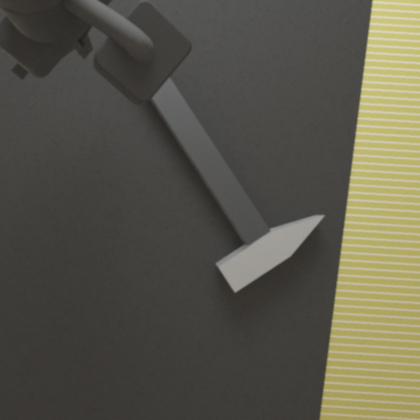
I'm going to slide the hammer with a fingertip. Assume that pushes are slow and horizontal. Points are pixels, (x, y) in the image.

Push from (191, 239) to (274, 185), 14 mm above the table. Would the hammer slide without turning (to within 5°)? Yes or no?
No
